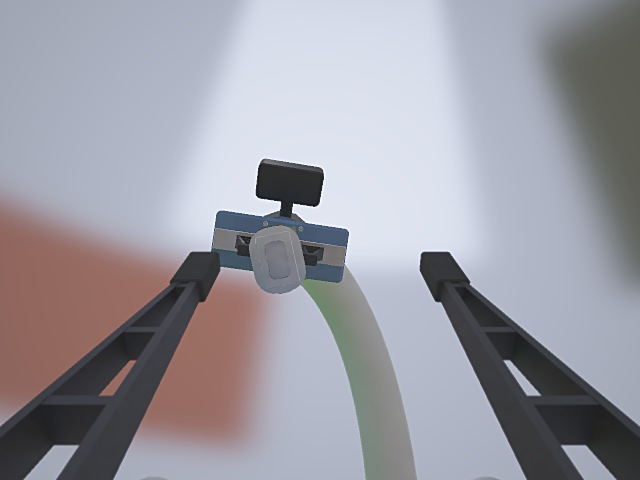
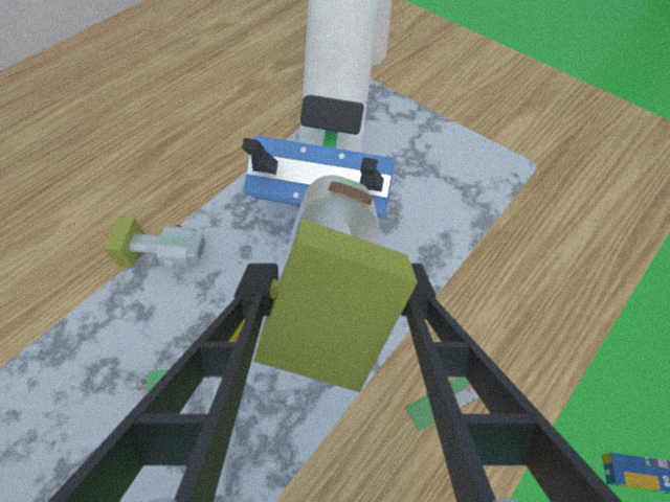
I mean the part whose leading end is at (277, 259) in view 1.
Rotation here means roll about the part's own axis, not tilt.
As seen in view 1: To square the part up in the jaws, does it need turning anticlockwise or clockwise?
Clockwise
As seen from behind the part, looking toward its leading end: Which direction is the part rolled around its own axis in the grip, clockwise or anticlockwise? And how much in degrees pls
Clockwise, 21°
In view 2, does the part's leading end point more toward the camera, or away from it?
Away
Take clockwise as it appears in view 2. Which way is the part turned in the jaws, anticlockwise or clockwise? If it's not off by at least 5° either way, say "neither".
Clockwise
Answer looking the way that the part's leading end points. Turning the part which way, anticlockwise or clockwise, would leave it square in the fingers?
Anticlockwise
